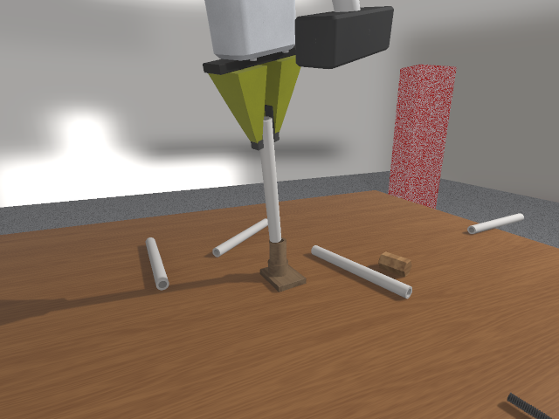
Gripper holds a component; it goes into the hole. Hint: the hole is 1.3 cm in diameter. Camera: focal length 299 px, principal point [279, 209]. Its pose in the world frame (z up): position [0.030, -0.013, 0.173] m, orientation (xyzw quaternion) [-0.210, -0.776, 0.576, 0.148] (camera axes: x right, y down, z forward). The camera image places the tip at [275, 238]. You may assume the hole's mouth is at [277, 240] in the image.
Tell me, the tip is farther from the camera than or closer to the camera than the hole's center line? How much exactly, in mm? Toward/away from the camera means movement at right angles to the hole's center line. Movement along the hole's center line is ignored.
Hard to tell from this view: somewhere between 6 mm closer and 6 mm farther. A closer look or another angle would help.
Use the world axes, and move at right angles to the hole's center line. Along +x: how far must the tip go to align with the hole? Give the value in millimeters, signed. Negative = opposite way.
-4
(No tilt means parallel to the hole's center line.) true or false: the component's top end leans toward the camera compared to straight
true
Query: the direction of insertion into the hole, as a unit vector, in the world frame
[0.00, 0.00, -1.00]
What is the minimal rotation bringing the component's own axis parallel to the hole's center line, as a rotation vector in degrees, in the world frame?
[14, -12, 0]
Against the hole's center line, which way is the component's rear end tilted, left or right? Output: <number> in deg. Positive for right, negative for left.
-3
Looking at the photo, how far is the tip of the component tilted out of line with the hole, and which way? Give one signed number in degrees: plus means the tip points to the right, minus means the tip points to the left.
3°
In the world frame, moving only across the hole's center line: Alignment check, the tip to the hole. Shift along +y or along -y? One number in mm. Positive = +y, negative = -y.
-2
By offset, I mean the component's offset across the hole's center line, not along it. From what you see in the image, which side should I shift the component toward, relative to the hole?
The right
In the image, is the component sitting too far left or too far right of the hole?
Left
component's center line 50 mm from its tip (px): [271, 200]
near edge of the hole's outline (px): [277, 242]
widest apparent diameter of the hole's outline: 12 px
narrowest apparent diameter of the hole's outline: 5 px
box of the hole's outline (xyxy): [271, 238, 283, 242]
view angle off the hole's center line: 67°
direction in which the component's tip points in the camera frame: [0.06, 0.81, 0.58]
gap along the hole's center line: 3 mm
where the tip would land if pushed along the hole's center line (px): [275, 241]
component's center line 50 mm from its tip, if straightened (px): [274, 193]
